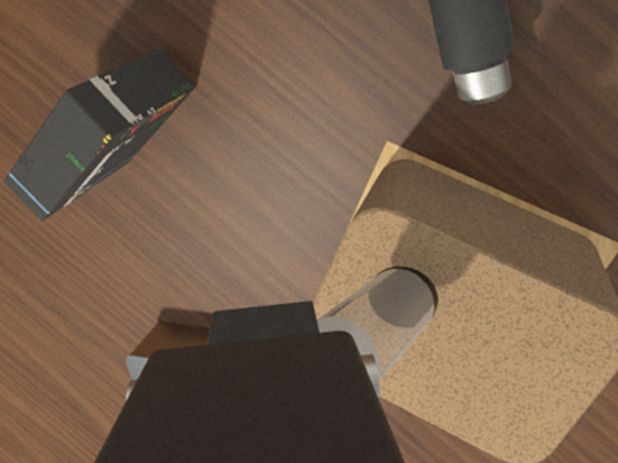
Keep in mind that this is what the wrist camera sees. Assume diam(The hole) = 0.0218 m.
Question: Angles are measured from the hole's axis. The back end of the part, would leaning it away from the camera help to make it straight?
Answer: Yes

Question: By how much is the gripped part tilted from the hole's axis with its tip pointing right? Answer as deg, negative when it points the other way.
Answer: 12

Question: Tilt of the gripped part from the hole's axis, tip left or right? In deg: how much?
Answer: 12 degrees right

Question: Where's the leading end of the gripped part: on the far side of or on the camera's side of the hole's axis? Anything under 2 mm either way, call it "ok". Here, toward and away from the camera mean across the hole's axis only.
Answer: camera's side

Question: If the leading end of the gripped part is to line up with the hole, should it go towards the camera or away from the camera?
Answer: away

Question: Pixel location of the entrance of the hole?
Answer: (402, 297)

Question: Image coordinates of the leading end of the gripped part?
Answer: (400, 301)

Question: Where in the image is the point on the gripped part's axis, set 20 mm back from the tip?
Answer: (378, 322)

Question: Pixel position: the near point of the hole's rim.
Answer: (411, 267)

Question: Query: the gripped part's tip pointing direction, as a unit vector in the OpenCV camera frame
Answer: [0.50, -0.15, 0.85]

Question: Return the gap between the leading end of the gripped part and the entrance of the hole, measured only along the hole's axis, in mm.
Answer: 10

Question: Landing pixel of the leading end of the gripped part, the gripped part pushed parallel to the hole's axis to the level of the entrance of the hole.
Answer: (405, 286)

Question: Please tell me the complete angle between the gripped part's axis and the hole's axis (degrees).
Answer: 14
